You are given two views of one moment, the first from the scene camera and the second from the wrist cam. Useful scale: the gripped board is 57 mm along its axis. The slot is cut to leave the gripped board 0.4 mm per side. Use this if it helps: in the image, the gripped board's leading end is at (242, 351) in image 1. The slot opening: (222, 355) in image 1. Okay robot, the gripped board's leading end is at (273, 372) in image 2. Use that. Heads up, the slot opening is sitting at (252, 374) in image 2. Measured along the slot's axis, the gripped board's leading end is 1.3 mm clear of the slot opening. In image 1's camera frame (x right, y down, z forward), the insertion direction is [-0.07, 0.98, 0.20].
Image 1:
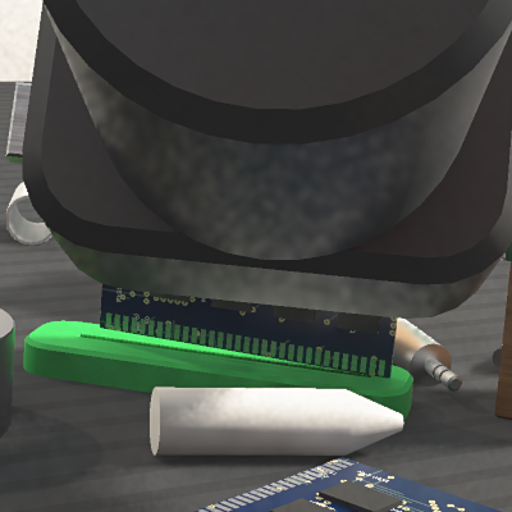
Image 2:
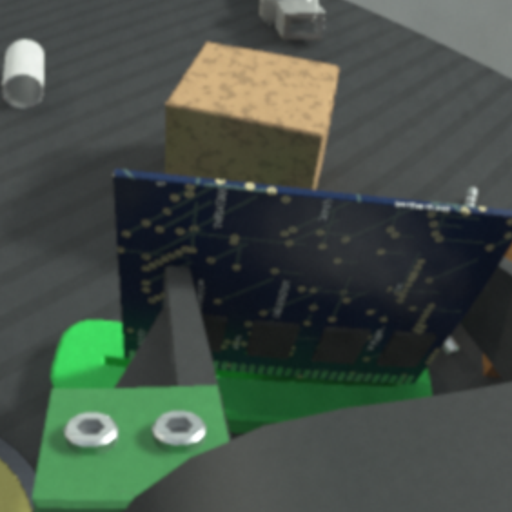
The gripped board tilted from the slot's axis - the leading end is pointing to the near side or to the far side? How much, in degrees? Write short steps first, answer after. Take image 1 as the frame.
If it were straight, the gripped board would be seen about 74° from end-on
It's seen about 69° from end-on
Its tail end leans 74 - 69 = 5° to the near side, so its leading end points to the far side
Answer: 5° to the far side
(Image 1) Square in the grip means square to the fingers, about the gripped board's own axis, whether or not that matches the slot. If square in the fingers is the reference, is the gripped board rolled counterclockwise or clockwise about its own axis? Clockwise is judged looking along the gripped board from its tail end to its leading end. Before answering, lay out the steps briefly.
Across its leading end, its midline runs from (105, 328) to (384, 376)
Square in the fingers, that would run from (99, 336) to (386, 367)
So it's rolled about 10° clockwise
Answer: Clockwise
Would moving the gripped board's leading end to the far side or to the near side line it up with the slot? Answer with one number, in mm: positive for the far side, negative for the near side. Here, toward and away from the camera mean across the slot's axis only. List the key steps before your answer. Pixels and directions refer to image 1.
Image 1: leading end at (242, 351), slot at (222, 355)
Image 2: leading end at (273, 372), slot at (252, 374)
Let g be the gap along the axis, d the offset away from image 1's camera, and s the offset to the right in image 1
s ≈ 4.4 mm
In image 1 it looks 1.0 mm out along the axis: 0.96 g + 0.28 d = 1.0
In image 2 it looks 1.4 mm out along the axis: 0.54 g + 0.79 d + 0.3 s = 1.4
Solving: g = 1.3 mm, d = -0.8 mm
Answer: 0.8
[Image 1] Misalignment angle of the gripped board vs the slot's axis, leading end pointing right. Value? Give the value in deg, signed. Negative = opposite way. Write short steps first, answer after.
Leading end at (242, 351)
10 mm back along its center line: (246, 309)
If it were straight, that would be at (245, 307)
The difference has a component of 0.6 px right
At about 4.57 px/mm, that's 0.6 / 4.57 = 0.1 mm
Its tail end leans asin(0.1 / 10) = 1° that way, so its leading end points left
Answer: -1
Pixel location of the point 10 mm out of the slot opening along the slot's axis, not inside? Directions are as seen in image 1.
(225, 311)
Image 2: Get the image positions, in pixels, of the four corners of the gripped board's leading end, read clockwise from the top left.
(130, 352), (408, 378), (409, 384), (129, 359)
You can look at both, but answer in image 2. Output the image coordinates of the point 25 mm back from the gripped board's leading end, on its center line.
(295, 311)
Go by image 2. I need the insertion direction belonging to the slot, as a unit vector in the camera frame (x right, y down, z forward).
[0.03, 0.79, 0.62]
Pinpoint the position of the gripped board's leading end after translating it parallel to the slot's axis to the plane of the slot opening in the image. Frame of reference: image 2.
(272, 375)
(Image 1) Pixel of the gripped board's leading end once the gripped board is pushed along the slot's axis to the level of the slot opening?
(241, 357)
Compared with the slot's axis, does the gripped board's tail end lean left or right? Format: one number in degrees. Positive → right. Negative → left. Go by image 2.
3
